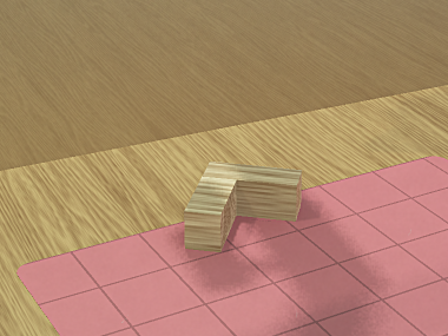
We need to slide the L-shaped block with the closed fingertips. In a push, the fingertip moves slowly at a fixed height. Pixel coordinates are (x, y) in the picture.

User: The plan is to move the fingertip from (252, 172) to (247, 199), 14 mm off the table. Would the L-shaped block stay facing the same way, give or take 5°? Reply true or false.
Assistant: false
